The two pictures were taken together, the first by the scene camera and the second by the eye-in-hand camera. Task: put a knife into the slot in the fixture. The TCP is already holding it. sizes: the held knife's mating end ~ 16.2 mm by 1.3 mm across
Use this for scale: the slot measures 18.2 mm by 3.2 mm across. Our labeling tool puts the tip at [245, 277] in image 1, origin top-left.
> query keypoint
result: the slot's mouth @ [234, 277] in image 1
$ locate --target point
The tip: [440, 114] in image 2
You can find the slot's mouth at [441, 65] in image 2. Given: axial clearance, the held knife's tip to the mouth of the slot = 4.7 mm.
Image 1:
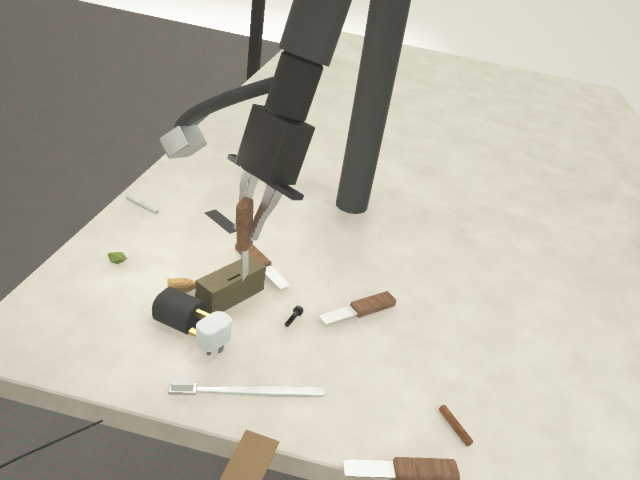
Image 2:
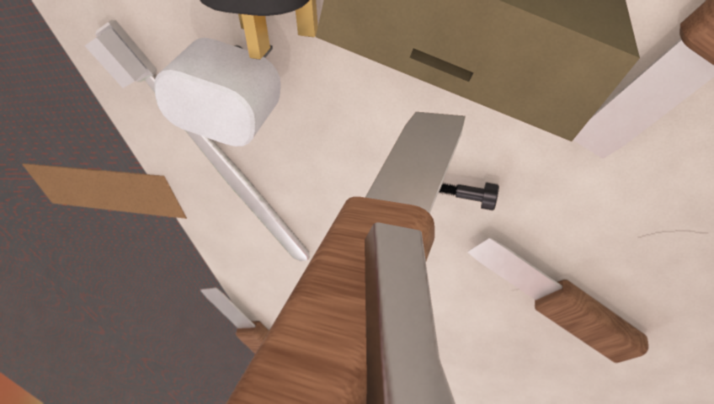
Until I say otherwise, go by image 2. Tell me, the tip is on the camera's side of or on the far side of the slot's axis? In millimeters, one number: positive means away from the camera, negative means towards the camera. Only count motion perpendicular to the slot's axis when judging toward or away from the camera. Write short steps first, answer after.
Image 2: tip at [440, 114], slot at [441, 65]
Image 1: tip at [245, 277], slot at [234, 277]
Let g be the gap along the axis, d the offset away from image 2's camera, and s the offset to the right in image 2
s ≈ 3.6 mm
In image 2 it looks 13.3 mm out along the axis: 0.49 g + 0.87 d - 0.02 s = 13.3
In image 1 it looks 0.7 mm out along the axis: 0.79 g - 0.38 d + 0.48 s = 0.7
Solving: g = 4.8 mm, d = 12.7 mm
Answer: 12.7

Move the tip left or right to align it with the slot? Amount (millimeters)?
Left, 3.6 mm

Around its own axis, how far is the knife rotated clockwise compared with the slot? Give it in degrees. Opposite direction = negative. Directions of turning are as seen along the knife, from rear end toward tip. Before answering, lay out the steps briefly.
Across its tip, its midline runs from [415, 112] to [465, 116]
Matched to the slot, that would run from [417, 103] to [463, 125]
So it's rolled about 24° counterclockwise
Answer: -24

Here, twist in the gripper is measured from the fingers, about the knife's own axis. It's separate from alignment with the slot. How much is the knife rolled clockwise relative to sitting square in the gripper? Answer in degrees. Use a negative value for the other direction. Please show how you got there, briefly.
Across its tip, its midline runs from [415, 112] to [465, 116]
Square in the fingers, that would run from [417, 102] to [462, 126]
So it's rolled about 27° counterclockwise
Answer: -27

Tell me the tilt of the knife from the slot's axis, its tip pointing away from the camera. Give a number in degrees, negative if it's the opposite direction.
1

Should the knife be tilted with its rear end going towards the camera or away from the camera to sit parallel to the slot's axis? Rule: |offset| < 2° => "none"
none

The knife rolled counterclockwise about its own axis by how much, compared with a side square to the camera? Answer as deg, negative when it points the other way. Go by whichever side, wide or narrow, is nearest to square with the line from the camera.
23

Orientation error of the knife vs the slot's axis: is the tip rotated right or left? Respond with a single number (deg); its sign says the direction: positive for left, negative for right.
-6

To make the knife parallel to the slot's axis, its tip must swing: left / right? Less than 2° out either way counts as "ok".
Left
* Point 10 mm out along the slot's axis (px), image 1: [234, 270]
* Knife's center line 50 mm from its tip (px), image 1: [244, 242]
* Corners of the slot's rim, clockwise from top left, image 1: [227, 279], [239, 273], [241, 275], [228, 281]
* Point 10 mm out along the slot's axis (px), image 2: [435, 83]
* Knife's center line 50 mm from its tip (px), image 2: [383, 231]
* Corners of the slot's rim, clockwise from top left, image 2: [413, 47], [473, 72], [468, 82], [409, 57]
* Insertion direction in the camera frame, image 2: [0.27, -0.68, 0.68]
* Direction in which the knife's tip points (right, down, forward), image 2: [0.37, -0.64, 0.67]
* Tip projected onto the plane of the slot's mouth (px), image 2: [442, 105]
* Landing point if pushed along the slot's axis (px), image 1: [244, 280]

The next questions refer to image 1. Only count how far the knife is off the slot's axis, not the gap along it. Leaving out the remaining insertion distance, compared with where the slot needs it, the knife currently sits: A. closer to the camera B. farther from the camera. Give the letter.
A

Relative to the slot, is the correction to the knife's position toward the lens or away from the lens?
Away from the lens
